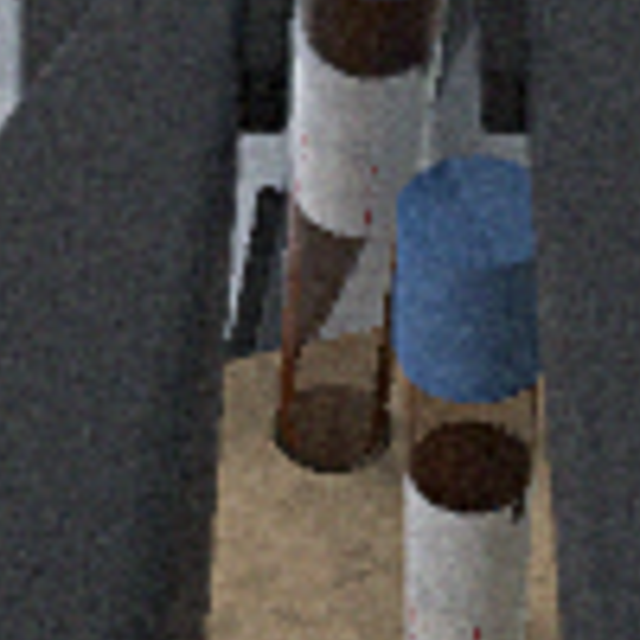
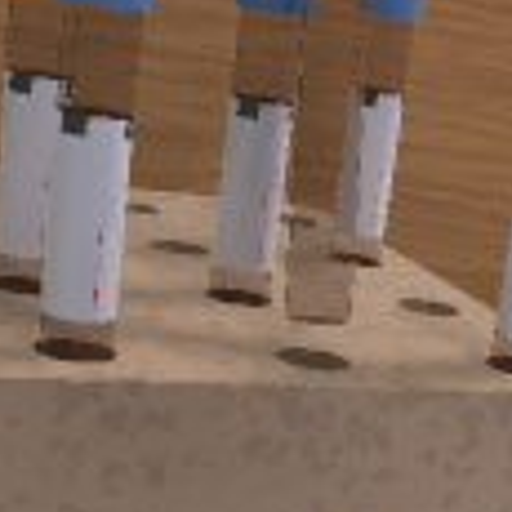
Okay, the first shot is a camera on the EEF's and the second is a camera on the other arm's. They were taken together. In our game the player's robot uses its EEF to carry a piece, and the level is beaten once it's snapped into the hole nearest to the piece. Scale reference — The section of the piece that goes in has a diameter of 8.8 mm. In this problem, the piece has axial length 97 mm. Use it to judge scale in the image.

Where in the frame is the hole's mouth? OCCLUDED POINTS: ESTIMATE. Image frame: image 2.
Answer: (313, 359)
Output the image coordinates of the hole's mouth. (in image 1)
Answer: (333, 428)
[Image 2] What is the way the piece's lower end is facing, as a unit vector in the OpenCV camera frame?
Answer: [-0.06, 1.00, -0.02]
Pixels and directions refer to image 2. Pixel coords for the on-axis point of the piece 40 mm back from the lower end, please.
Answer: (335, 21)
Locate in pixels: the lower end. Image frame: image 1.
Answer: (331, 417)
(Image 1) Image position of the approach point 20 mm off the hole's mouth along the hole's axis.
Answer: (330, 257)
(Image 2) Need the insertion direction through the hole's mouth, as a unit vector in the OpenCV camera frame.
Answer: [-0.16, 0.92, 0.35]
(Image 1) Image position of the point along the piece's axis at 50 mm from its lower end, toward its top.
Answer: (357, 162)
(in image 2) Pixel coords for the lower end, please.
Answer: (317, 320)
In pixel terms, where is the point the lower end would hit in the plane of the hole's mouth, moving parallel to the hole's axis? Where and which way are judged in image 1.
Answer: (332, 455)
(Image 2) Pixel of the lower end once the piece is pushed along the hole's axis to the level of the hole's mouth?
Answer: (312, 353)
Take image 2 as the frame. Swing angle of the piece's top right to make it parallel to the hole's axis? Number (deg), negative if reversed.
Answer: 4
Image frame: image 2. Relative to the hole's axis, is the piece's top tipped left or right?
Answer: left
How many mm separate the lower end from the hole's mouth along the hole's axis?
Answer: 5 mm
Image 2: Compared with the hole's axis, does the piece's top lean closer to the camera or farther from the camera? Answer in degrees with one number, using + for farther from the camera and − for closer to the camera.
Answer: 22
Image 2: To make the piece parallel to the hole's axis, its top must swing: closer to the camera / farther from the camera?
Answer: closer
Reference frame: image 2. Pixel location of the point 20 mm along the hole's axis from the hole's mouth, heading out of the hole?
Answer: (333, 208)
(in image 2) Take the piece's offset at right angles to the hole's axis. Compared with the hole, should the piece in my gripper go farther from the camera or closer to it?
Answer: It should go closer to the camera.
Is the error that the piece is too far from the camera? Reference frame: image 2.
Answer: Yes
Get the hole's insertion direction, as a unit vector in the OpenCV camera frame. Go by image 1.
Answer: [0.00, 0.80, 0.60]
